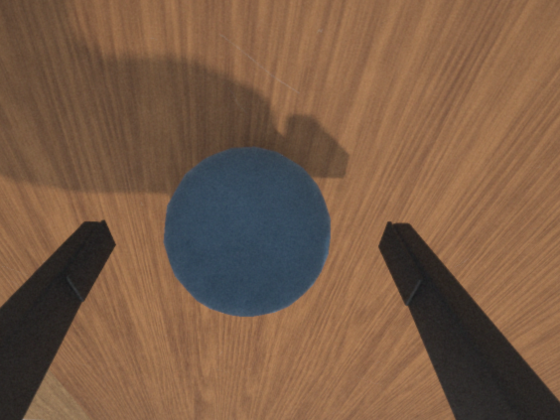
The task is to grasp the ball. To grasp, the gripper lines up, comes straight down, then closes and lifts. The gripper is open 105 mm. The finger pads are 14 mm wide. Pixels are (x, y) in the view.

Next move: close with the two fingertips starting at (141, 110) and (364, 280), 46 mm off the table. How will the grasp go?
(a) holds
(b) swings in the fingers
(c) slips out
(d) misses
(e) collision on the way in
c
